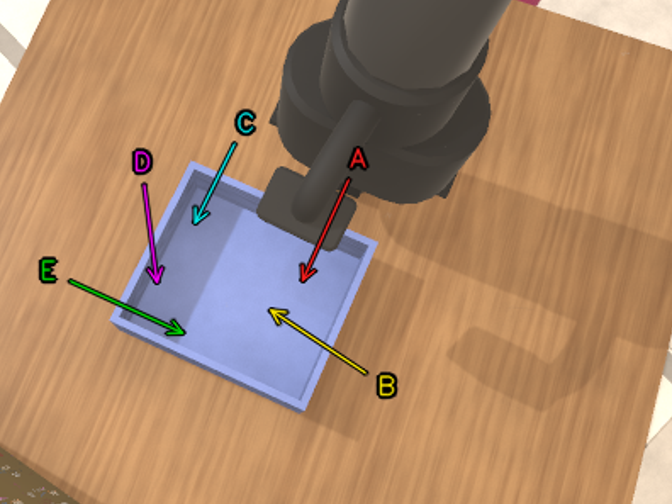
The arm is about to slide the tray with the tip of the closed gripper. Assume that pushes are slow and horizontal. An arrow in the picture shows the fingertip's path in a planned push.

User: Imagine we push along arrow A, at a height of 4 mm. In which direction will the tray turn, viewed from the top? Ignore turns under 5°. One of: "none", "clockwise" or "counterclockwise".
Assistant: clockwise
